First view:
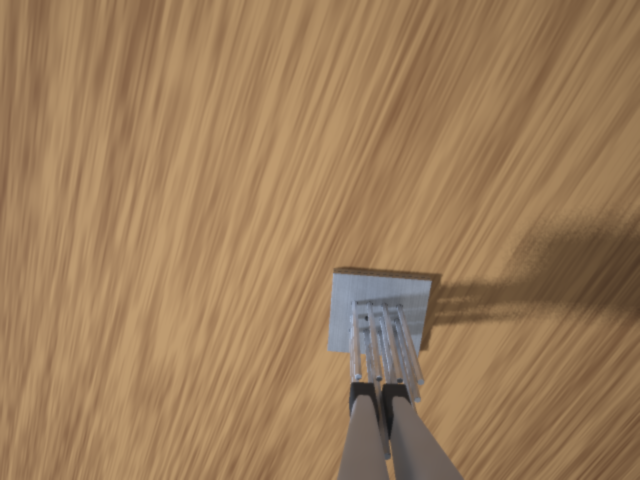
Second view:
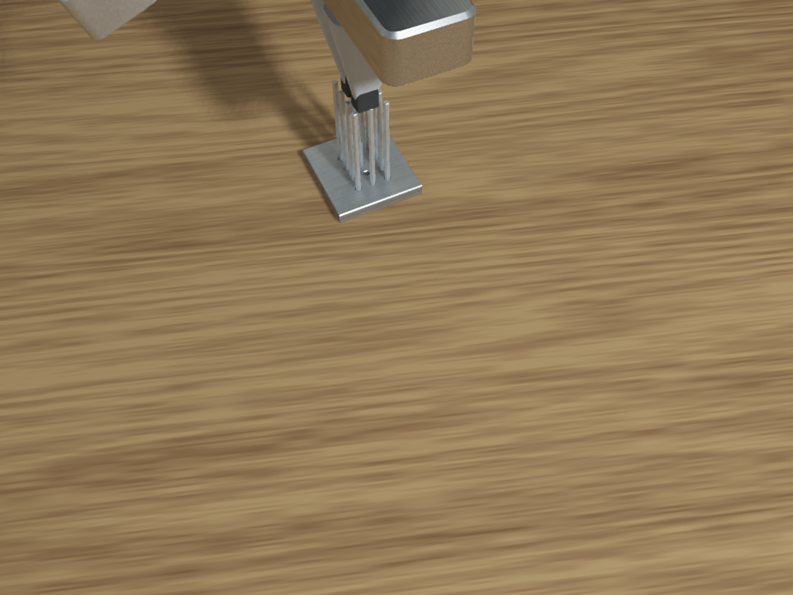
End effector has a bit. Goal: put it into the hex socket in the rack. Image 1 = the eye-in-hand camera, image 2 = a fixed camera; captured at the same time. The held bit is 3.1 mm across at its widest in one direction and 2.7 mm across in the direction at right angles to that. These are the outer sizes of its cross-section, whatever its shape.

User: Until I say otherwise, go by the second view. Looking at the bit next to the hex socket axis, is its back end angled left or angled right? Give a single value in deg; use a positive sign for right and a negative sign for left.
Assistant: -2
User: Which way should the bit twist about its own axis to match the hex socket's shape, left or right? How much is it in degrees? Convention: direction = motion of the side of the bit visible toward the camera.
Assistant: Unclear from this view: somewhere between 37° left and 6° right. I'd look again from closer, or from another side.
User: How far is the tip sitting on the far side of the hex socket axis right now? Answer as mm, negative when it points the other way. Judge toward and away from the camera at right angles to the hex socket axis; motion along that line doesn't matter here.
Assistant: -0.4
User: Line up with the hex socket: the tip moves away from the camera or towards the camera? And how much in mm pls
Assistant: Away, 0.4 mm
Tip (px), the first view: (371, 345)
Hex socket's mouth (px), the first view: (367, 318)
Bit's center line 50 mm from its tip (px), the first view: (382, 426)
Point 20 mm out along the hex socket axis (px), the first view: (370, 339)
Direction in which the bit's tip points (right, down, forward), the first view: [0.04, -0.30, 0.95]
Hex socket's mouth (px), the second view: (366, 173)
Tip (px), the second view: (363, 141)
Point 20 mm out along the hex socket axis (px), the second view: (365, 148)
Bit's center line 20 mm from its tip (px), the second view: (361, 115)
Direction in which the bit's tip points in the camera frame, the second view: [0.04, 0.55, 0.84]
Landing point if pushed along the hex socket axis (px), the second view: (364, 173)
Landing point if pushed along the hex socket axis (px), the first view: (368, 316)
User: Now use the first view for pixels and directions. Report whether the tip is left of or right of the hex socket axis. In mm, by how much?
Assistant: Right, 0.3 mm
